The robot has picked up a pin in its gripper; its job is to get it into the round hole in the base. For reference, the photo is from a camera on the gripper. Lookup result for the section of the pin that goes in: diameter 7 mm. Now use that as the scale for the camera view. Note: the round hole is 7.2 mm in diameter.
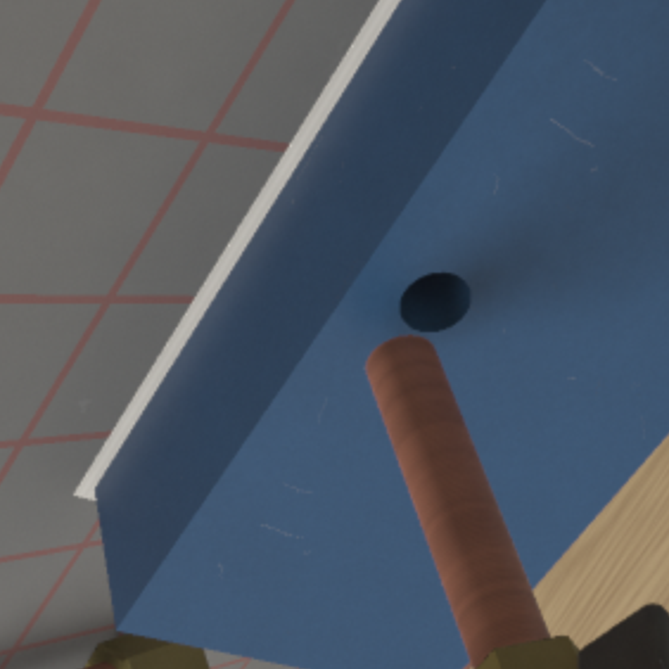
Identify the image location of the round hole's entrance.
[435, 302]

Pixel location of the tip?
[401, 362]

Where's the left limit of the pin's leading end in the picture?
[367, 375]

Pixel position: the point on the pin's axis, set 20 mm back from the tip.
[461, 520]

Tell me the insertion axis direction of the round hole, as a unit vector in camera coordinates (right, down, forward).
[-0.29, -0.73, 0.62]

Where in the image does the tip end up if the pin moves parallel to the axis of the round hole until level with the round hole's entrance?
[390, 331]

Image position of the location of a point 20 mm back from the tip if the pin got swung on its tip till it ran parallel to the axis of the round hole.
[455, 508]

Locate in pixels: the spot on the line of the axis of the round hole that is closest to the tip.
[447, 332]

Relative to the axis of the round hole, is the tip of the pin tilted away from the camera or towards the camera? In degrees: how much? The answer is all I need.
5.7 deg towards

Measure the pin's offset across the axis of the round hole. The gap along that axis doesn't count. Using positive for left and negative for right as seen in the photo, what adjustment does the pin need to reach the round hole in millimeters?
-5 mm

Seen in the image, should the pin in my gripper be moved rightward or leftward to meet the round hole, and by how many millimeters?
Rightward, 5 mm

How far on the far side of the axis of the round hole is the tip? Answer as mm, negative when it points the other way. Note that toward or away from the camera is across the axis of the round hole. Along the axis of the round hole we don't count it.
1

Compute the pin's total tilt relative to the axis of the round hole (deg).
5.7
